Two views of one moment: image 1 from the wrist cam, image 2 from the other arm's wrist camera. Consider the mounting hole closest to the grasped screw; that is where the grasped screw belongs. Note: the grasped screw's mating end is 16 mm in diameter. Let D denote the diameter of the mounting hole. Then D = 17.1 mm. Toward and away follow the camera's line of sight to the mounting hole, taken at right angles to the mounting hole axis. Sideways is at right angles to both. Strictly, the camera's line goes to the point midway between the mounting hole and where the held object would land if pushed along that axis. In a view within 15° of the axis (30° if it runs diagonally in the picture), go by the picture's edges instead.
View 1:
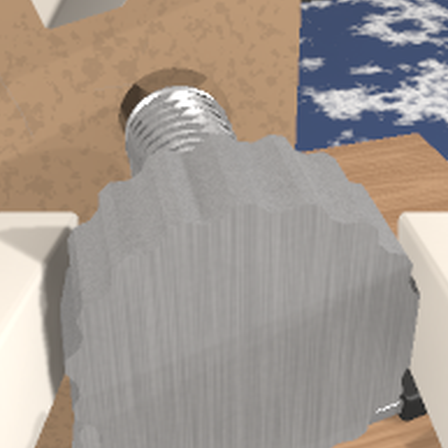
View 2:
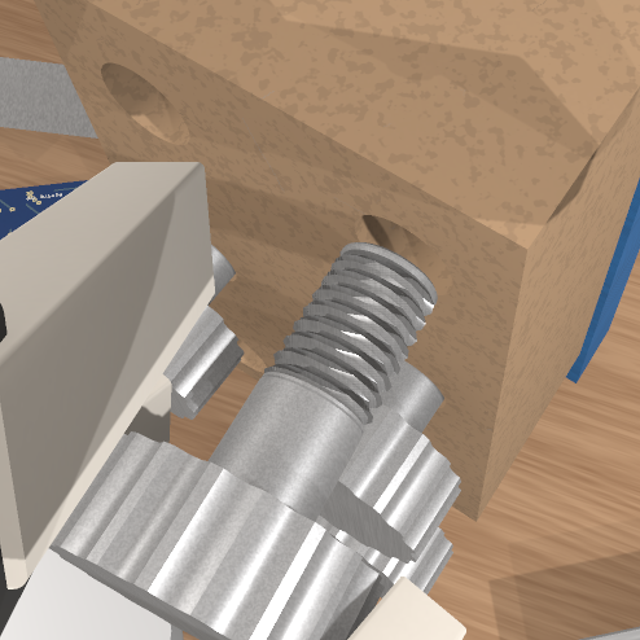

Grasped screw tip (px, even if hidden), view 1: (176,131)
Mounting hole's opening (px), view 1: (175,119)
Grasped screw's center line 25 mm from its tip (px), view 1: (206,222)
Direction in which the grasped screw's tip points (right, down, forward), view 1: [-0.21, -0.55, 0.81]
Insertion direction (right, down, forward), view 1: [-0.10, -0.56, 0.82]
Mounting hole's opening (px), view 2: (403,256)
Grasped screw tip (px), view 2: (390,273)
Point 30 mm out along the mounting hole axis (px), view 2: (273,427)
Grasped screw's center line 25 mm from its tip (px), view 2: (300,426)
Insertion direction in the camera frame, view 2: [0.52, -0.71, 0.47]
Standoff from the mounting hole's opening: 3 mm
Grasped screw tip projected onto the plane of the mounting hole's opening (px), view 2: (403,257)
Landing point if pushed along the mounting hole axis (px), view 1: (175,122)
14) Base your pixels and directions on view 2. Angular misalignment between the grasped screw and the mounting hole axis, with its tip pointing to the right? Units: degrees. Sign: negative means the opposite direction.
-6
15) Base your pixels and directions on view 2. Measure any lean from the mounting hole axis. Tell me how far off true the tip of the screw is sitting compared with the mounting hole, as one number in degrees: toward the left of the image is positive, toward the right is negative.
6°
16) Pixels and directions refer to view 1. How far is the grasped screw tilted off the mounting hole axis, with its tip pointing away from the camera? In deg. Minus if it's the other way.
0
